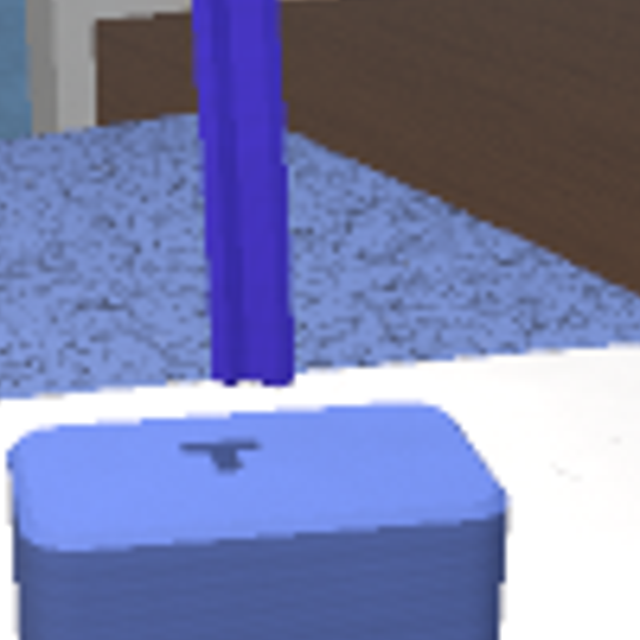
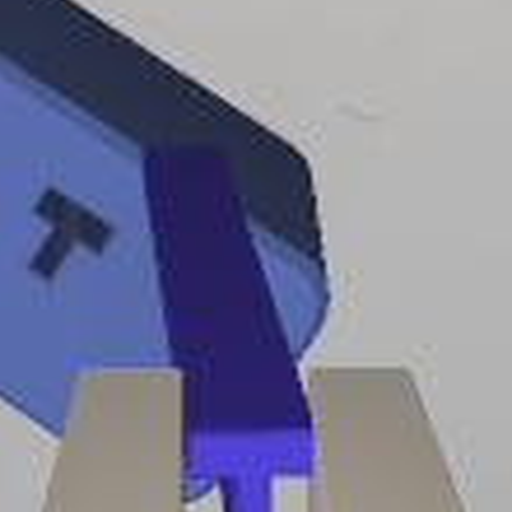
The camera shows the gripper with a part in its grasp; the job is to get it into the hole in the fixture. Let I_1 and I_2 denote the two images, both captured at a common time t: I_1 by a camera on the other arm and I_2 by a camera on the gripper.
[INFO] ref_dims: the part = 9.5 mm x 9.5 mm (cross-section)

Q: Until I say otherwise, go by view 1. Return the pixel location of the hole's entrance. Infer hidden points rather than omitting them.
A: (224, 453)
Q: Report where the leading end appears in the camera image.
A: (262, 382)
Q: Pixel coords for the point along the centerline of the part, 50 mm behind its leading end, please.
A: (244, 10)
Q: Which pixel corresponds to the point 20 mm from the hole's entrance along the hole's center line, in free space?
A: (223, 306)
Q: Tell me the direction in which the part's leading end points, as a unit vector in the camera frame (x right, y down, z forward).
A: [0.08, 0.95, 0.31]
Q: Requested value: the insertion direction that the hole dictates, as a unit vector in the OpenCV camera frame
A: [0.06, 0.89, 0.45]
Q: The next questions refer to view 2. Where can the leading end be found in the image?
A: (181, 186)
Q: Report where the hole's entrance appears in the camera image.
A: (61, 242)
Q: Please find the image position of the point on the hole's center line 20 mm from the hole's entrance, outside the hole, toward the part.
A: (46, 319)
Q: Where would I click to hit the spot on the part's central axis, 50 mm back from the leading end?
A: (213, 326)
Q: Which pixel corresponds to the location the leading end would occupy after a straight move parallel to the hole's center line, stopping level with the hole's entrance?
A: (181, 175)
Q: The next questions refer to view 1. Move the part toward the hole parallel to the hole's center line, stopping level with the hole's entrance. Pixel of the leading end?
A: (262, 405)
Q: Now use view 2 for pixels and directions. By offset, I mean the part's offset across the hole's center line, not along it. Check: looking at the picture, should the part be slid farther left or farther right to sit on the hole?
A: Farther left
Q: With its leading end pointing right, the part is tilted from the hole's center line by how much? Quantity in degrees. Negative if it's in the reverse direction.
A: -3.4
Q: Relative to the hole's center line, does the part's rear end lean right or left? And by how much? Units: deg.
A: Right, 3.4°
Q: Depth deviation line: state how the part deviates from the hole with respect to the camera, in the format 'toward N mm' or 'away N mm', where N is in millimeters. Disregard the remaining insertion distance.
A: toward 10.0 mm
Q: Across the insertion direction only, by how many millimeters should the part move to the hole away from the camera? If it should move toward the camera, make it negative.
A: +10.0 mm
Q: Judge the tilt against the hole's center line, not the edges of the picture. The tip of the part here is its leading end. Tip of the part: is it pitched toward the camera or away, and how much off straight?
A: Away, 8.0°
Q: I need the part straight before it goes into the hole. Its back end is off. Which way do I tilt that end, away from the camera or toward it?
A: Away from the camera.
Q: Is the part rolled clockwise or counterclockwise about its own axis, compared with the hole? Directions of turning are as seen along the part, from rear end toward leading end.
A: Counterclockwise
